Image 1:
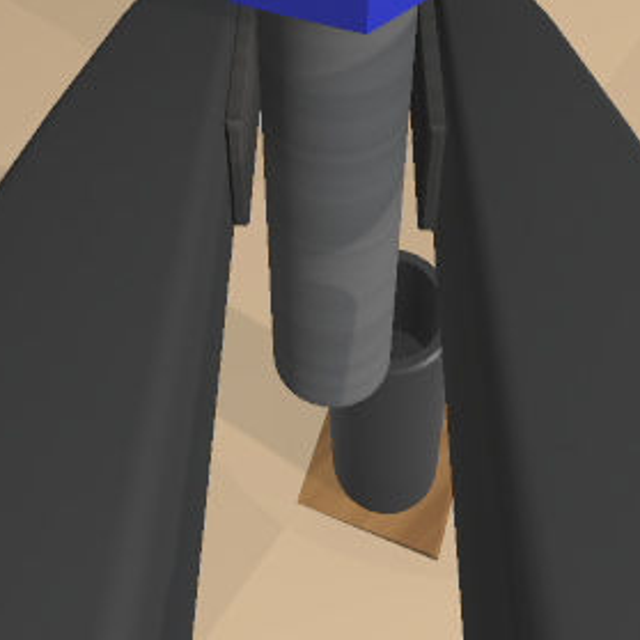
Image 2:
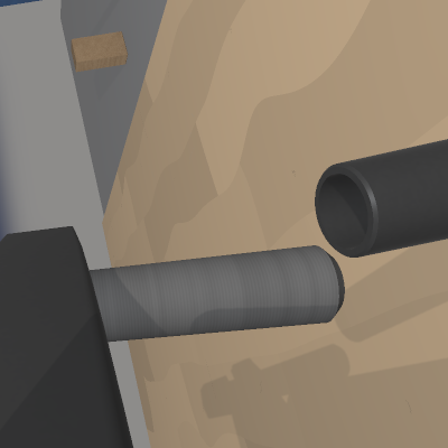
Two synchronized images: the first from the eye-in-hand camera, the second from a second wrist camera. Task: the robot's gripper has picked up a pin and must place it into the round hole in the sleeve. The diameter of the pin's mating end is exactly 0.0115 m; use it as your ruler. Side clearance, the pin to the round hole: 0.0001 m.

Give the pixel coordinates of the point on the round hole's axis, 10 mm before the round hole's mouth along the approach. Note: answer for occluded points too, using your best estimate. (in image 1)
[389, 260]

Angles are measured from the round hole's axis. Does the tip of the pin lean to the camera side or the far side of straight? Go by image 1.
It leans to the camera side, by 6.8°.

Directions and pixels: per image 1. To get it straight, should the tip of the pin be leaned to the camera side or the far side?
Lean it 6.8° to the far side.

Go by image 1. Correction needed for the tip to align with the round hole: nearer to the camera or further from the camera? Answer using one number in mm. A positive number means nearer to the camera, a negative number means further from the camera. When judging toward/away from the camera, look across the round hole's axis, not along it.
-8.4

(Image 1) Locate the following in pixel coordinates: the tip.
[331, 359]

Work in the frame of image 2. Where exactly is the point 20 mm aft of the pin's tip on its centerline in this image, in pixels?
[187, 296]

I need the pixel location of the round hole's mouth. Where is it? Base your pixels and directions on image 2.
[341, 211]

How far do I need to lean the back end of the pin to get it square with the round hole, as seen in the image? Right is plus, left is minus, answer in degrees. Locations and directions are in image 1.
-2.0°

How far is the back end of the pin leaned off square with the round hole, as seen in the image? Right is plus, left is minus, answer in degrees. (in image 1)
2.0°

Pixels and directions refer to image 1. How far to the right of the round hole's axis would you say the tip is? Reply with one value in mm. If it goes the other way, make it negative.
-6.0

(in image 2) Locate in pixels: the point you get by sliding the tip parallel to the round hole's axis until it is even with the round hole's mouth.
[368, 274]

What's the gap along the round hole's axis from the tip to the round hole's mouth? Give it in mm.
5.7 mm

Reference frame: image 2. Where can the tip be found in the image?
[328, 282]

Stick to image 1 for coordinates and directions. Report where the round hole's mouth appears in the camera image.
[388, 306]

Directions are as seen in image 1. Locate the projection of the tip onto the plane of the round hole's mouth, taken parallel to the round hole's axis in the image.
[332, 383]

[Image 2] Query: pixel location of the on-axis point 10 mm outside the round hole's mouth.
[275, 225]

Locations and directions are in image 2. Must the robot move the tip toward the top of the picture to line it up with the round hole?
Yes
